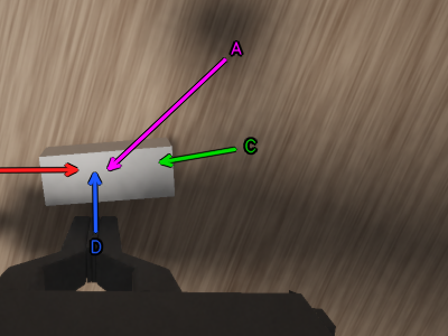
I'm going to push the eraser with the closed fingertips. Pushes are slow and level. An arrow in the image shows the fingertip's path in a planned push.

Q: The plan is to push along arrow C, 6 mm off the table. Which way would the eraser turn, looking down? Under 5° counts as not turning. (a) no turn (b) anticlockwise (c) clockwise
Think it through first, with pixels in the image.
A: The push goes from [234, 149] to [161, 162].
In the image, it goes mostly left.
The center of mass is at [107, 170].
The push's line passes through the center of mass.
Pushing left, through the center of mass, slides it with almost no turn.
Answer: a
